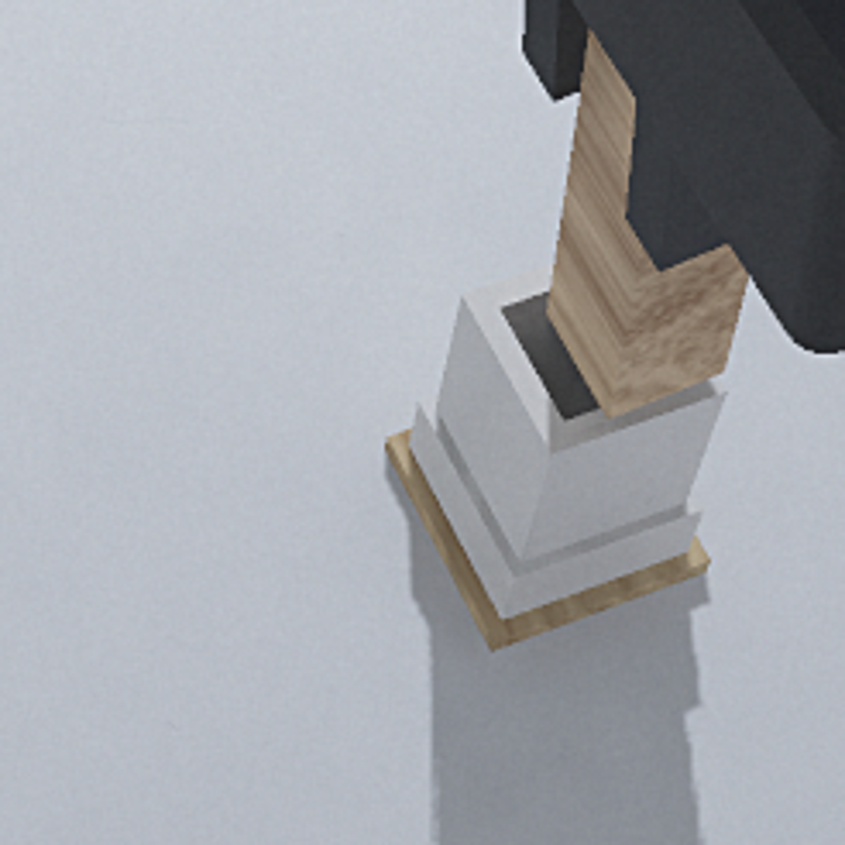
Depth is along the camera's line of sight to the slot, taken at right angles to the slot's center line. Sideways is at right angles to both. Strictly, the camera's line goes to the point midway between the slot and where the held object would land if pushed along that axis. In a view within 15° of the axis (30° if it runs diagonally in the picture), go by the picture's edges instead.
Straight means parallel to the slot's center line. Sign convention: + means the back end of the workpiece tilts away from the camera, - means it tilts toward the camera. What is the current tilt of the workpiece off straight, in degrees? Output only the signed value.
-4.9
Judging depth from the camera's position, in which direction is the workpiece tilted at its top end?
Toward the camera's position
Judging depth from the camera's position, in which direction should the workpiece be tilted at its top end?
Away from the camera's position
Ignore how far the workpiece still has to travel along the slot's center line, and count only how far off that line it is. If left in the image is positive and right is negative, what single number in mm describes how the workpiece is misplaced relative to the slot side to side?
-5.7 mm
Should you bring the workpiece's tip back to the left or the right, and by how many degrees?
The left, 2.8°
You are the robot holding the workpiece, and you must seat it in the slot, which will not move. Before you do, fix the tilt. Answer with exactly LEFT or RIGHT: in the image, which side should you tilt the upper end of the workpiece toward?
RIGHT
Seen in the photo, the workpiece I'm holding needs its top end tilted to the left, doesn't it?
No
